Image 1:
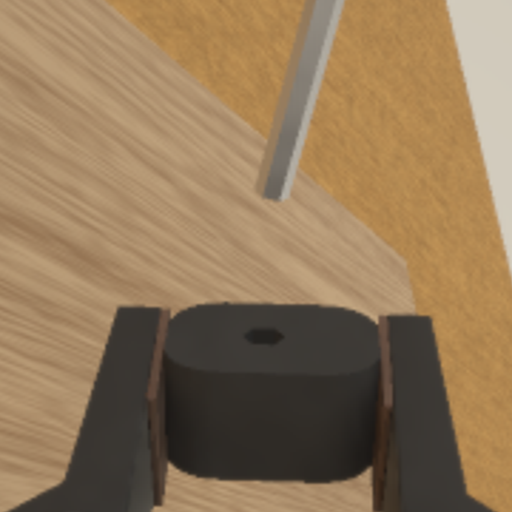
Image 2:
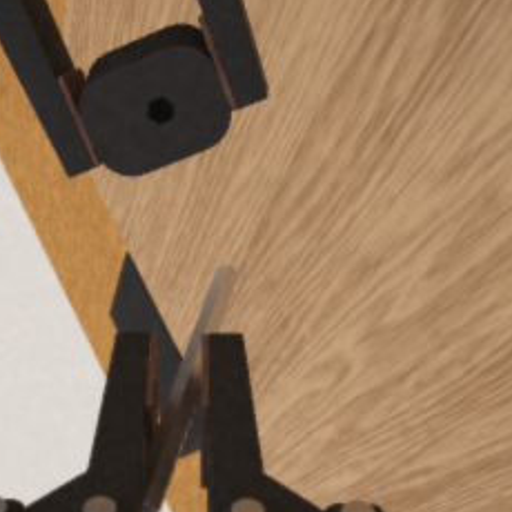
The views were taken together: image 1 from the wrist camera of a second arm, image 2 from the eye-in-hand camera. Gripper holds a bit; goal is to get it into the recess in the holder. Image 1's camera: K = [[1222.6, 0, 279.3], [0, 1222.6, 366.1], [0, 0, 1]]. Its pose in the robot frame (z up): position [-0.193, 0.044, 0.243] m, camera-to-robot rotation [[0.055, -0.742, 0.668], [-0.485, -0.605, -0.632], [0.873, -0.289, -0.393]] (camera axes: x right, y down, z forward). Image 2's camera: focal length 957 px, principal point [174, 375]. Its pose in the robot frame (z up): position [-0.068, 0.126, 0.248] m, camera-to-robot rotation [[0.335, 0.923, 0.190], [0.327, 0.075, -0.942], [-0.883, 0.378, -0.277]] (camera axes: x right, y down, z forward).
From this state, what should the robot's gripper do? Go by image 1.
Tilt the bit's tail end 13.6° left, pivoting on its tip. Move the bit 0.5 mm left and 34.9 mm closer to the camera. Then push it straight in.
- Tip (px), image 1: [270, 196]
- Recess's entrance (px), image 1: [263, 336]
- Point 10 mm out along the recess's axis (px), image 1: [265, 266]
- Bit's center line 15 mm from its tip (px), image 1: [296, 104]
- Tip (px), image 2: [227, 274]
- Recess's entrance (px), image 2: [160, 111]
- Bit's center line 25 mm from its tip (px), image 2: [202, 346]
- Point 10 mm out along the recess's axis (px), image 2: [159, 129]
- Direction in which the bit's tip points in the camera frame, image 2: [0.23, -0.62, 0.75]
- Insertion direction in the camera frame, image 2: [0.02, -0.57, 0.82]
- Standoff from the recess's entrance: 7.6 mm
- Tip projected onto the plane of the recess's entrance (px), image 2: [226, 257]
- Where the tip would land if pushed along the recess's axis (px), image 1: [269, 242]
